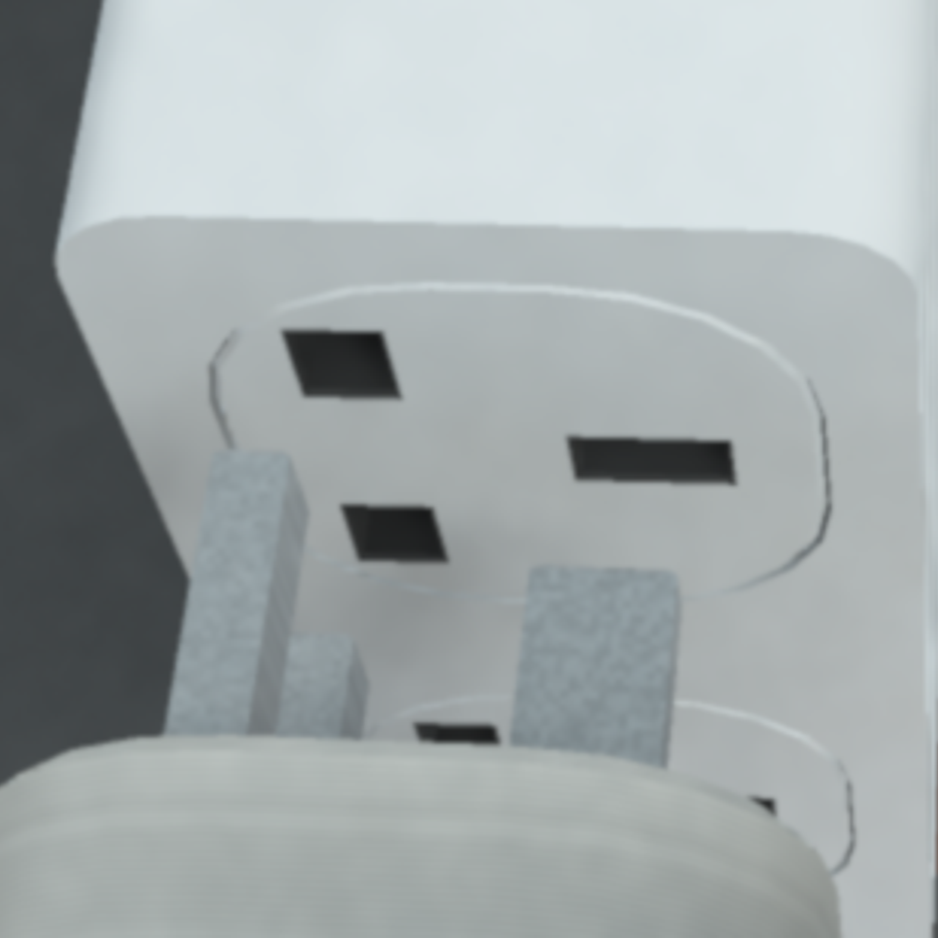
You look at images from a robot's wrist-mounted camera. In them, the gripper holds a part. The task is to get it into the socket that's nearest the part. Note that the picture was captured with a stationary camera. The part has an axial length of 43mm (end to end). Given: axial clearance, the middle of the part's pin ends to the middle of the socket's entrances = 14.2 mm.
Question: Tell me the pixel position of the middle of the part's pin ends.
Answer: (470,574)
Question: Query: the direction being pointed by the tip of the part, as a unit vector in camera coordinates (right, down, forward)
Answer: [0.05, -0.85, 0.53]
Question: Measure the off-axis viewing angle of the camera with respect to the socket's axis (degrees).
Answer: 63°
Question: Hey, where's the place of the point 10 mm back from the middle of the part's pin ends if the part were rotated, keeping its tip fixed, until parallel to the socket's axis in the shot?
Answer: (451,745)
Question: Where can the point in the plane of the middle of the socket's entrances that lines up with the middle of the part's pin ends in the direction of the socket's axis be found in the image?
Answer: (495,346)
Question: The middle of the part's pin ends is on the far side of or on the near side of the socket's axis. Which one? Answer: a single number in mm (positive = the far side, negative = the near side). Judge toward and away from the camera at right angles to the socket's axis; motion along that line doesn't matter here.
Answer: -13.5
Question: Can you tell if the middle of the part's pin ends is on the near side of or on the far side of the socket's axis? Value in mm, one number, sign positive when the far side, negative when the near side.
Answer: -13.5
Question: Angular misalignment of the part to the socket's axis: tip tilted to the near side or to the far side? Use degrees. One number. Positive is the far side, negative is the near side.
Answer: 0
